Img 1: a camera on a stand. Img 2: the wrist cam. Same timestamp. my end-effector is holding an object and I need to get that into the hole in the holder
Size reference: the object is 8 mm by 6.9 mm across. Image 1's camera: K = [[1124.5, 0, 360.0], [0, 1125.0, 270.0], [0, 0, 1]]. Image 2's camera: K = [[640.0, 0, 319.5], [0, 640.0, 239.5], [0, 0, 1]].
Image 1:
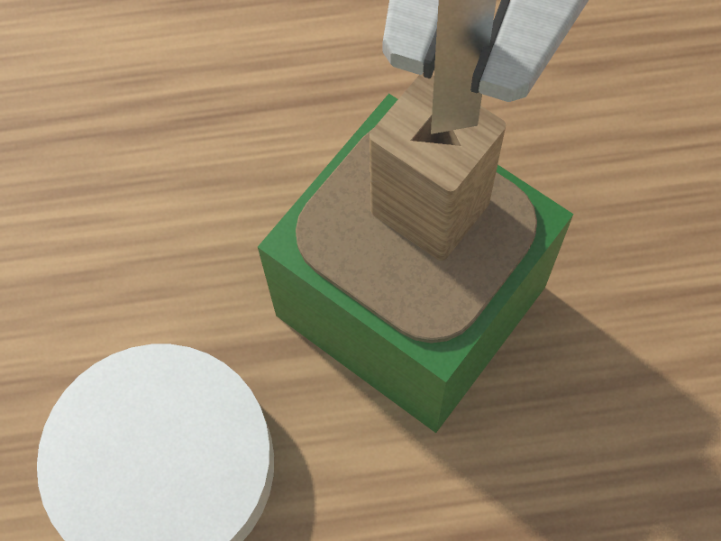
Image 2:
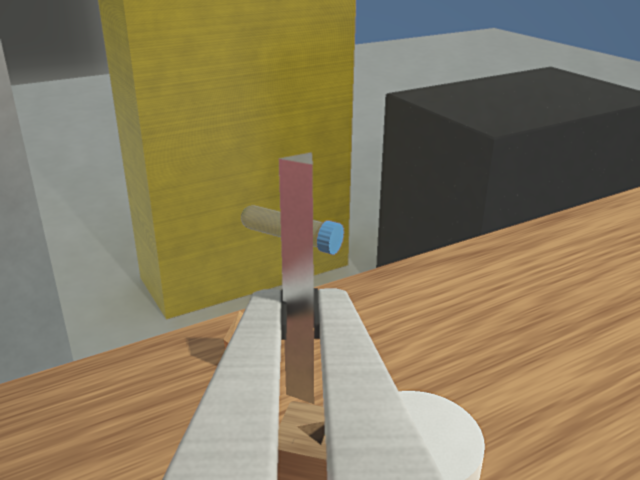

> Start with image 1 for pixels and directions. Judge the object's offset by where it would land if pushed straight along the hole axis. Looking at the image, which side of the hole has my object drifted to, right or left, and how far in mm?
Right, 2.1 mm

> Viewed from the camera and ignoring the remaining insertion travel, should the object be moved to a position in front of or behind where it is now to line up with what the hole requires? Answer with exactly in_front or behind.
behind

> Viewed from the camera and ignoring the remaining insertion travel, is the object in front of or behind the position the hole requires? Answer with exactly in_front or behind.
in_front

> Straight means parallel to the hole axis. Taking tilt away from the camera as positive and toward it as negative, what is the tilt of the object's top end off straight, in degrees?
-3°

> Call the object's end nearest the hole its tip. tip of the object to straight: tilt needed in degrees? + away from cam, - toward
-3°

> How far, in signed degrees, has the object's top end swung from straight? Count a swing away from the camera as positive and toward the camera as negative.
-3°

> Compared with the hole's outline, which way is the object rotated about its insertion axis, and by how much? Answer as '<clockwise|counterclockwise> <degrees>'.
counterclockwise 17

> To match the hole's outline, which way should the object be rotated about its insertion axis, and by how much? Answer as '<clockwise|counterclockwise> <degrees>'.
clockwise 17
